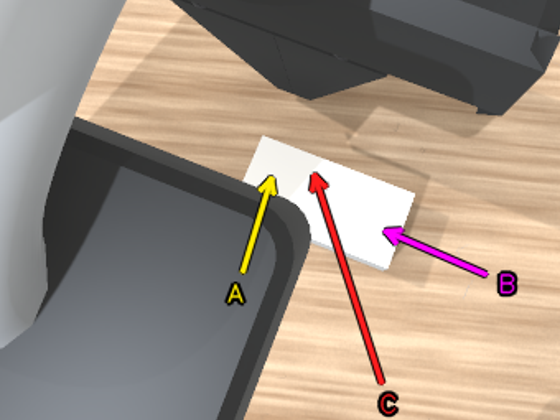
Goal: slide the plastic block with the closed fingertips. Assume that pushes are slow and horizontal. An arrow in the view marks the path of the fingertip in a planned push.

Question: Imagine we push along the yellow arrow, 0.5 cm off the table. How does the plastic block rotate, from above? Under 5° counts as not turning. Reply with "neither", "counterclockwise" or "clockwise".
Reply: clockwise

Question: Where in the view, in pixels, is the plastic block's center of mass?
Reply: (323, 203)

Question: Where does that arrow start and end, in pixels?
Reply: From (242, 271) to (271, 178)
